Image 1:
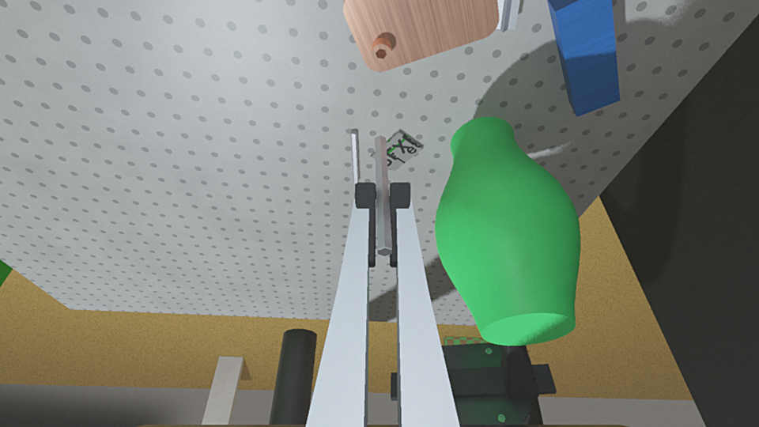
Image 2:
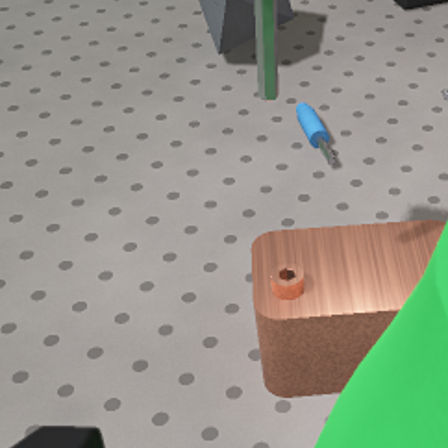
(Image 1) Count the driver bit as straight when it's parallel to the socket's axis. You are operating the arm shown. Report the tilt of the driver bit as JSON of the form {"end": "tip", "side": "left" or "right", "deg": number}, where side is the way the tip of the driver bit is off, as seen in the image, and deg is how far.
{"end": "tip", "side": "left", "deg": 2}
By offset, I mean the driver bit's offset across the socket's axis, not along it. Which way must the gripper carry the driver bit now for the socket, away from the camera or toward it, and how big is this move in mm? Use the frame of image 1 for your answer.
Toward the camera, 1.8 mm.
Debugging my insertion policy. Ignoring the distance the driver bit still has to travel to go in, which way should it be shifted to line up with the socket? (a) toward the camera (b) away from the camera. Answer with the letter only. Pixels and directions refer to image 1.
a
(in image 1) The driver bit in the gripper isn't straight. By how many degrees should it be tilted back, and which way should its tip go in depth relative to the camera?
4°, tip toward the camera
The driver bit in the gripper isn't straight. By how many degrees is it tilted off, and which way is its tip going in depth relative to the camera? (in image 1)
4°, tip away from the camera
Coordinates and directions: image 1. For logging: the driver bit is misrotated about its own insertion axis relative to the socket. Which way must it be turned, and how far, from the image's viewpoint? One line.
counterclockwise 20 degrees
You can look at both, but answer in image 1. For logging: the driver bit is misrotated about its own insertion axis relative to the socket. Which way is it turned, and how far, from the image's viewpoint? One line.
clockwise 20 degrees
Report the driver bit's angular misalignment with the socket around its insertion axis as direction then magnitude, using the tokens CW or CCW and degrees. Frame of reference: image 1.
CW 20
